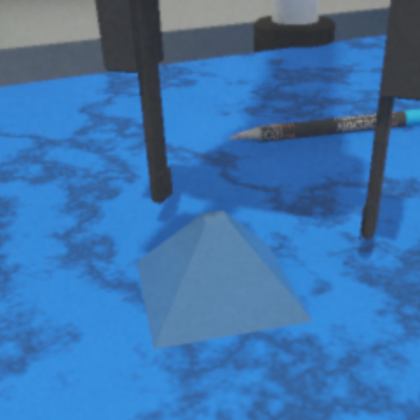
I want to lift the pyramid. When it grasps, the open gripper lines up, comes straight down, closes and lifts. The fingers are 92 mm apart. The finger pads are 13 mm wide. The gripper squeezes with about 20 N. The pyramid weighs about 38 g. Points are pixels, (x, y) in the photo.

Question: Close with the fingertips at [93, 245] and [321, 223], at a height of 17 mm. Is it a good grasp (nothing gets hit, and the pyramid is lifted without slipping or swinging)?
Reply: No.
